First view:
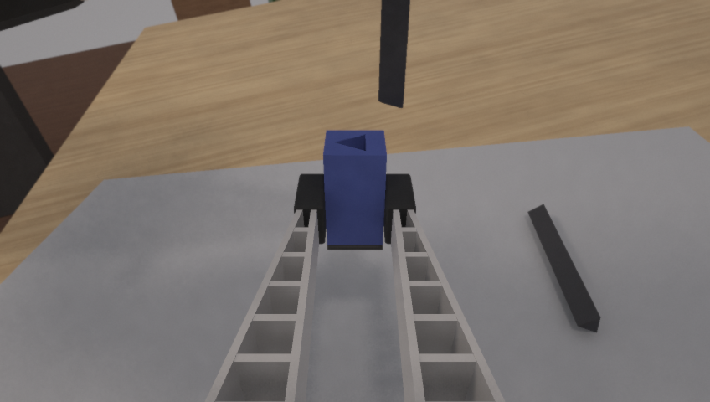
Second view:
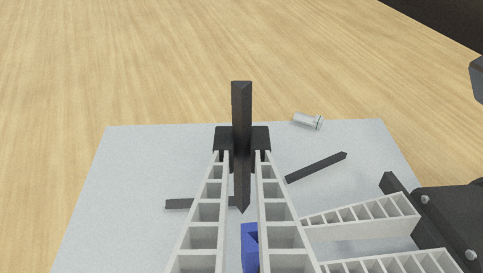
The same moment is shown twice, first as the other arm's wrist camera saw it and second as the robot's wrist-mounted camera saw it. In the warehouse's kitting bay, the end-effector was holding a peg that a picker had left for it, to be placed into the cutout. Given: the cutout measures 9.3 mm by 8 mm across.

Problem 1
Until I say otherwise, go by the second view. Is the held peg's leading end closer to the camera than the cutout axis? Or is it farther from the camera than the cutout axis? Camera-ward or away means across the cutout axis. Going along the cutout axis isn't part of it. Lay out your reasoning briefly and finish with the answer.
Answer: The second view: tip at x=242, y=207, cutout at x=258, y=235
The first view: tip at x=394, y=103, cutout at x=355, y=142
Let g be the gap along the axis, d the offset away from the second view's camera, and s the offset to the right in the second view
s ≈ -7.5 mm
In the second view it looks 11.9 mm out along the axis: 0.58 g + 0.81 d + 0.04 s = 11.9
In the first view it looks 9.9 mm out along the axis: 0.89 g - 0.08 d - 0.44 s = 9.9
Solving: g = 8.2 mm, d = 9.2 mm
Answer: Farther

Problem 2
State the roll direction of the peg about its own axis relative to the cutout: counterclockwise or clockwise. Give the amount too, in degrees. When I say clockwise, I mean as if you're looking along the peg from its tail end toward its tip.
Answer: 7° clockwise
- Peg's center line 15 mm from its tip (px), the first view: x=398, y=44
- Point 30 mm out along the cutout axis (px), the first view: x=355, y=19
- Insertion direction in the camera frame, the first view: [0.00, 0.83, 0.56]
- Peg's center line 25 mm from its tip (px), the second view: x=242, y=167
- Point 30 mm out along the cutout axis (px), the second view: x=260, y=189
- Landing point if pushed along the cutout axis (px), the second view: x=242, y=218
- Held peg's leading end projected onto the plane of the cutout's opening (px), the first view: x=393, y=132
